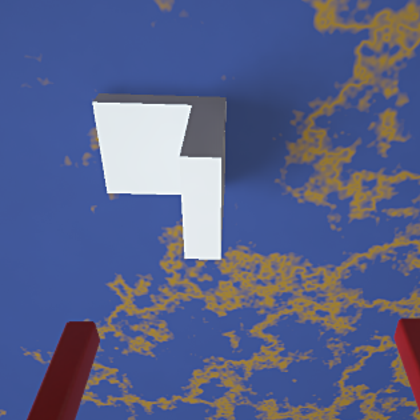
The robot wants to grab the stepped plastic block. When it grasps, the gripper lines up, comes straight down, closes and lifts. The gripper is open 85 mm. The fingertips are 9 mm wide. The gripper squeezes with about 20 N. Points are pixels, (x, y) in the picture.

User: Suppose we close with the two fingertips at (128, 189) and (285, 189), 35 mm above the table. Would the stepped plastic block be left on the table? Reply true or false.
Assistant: false
